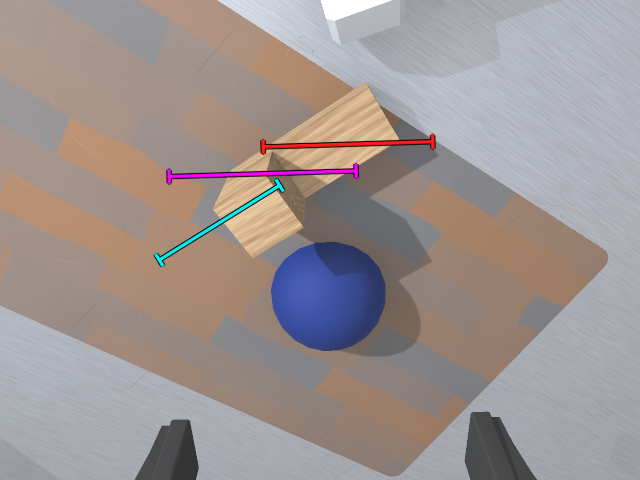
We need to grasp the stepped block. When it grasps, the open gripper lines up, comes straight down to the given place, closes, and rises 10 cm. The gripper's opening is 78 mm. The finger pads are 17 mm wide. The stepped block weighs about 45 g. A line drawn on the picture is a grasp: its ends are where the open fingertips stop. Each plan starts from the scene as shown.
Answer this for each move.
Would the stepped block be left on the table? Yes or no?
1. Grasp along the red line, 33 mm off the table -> Yes
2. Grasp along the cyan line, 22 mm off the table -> Yes
